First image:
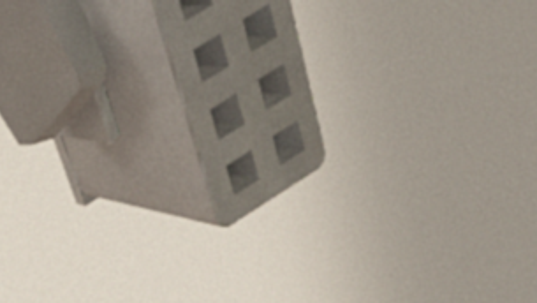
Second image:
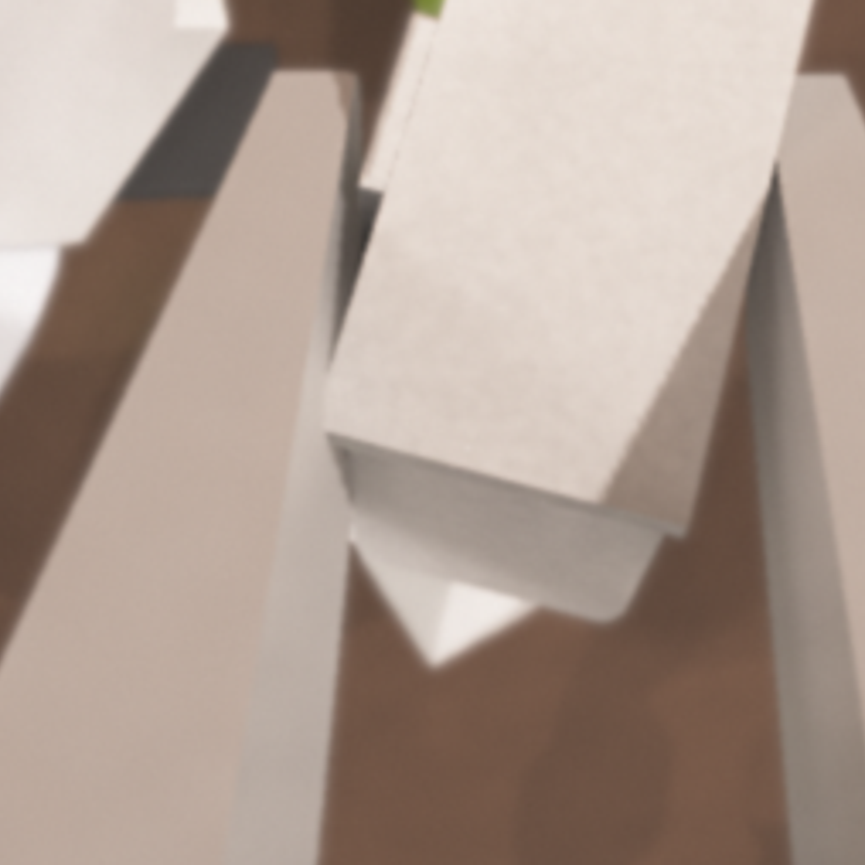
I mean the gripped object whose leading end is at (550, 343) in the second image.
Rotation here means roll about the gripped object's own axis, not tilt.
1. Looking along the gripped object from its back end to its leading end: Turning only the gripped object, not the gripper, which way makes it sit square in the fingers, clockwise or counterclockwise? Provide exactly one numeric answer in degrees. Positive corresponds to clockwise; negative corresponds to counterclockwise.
-14
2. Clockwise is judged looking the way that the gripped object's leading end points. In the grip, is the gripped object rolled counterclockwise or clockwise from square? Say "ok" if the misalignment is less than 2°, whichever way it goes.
Clockwise
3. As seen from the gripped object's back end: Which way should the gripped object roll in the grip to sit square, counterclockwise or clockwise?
Counterclockwise
